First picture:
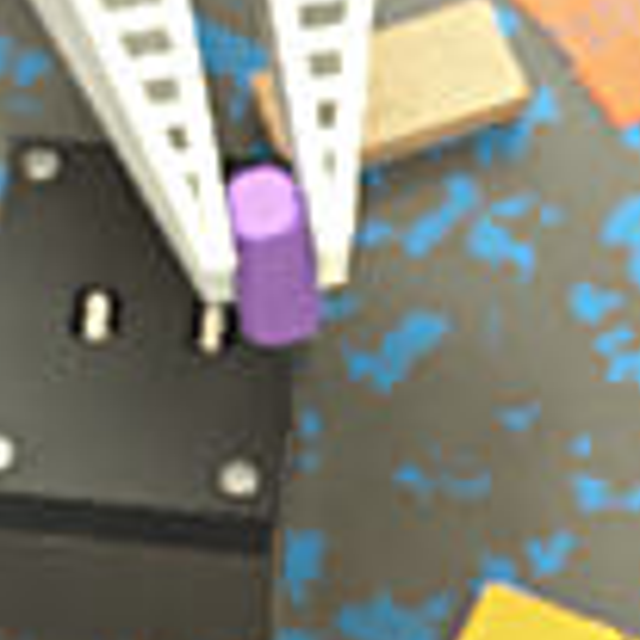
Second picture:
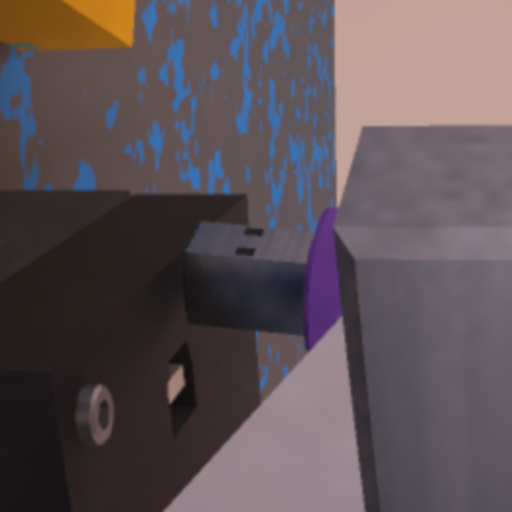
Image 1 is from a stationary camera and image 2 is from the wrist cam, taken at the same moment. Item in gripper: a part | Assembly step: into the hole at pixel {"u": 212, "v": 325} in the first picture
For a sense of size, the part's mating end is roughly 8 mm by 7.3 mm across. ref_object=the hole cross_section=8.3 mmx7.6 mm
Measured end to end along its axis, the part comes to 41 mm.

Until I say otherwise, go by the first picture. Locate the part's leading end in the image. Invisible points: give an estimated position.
[286, 340]
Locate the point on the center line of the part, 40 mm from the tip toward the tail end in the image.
[262, 205]
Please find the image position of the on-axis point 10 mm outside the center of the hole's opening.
[211, 293]
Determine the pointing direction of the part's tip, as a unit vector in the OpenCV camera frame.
[0.12, 0.30, 0.95]
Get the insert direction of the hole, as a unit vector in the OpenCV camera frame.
[0.03, 0.29, 0.96]
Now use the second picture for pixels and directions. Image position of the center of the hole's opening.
[181, 386]
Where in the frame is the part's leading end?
[194, 268]
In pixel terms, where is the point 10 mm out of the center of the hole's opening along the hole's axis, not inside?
[280, 389]
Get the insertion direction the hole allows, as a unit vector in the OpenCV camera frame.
[-1.00, 0.00, 0.01]
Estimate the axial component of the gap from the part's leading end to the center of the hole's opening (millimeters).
1.7 mm
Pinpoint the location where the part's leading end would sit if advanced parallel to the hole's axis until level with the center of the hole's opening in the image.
[177, 268]
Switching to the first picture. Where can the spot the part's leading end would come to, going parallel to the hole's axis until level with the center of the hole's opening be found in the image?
[286, 345]
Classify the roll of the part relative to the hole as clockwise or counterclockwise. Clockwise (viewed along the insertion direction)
Counterclockwise
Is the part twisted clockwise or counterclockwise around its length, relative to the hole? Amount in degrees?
Counterclockwise, 17 deg
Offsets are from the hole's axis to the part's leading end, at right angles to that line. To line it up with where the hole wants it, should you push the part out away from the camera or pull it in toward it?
Push out
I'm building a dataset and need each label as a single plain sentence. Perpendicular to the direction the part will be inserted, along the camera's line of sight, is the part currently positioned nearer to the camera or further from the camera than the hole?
It is positioned nearer to the camera.
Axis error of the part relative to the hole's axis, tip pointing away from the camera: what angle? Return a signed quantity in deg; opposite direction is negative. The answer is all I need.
0
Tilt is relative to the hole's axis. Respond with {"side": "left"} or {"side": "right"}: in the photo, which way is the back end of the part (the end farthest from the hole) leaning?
{"side": "left"}
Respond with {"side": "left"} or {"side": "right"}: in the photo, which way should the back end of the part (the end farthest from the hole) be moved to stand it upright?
{"side": "right"}
